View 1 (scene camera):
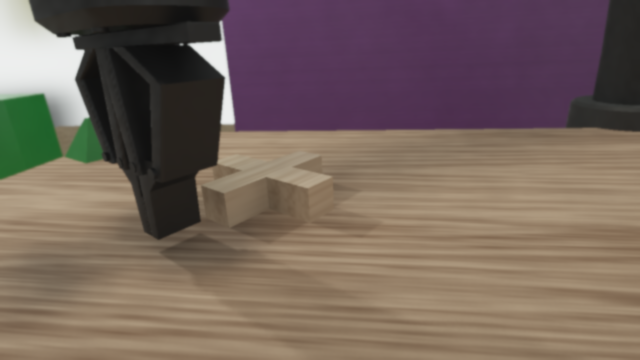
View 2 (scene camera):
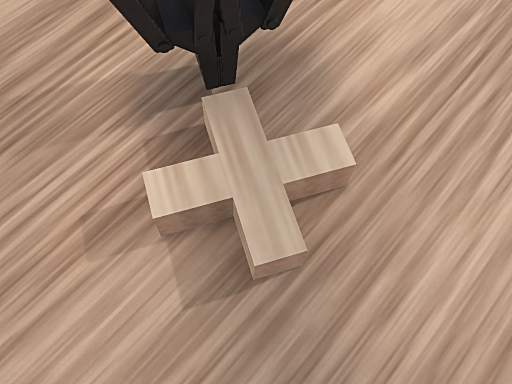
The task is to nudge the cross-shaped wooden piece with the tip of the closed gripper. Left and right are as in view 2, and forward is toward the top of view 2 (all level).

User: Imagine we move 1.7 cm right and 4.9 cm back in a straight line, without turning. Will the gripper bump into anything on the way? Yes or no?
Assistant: Yes
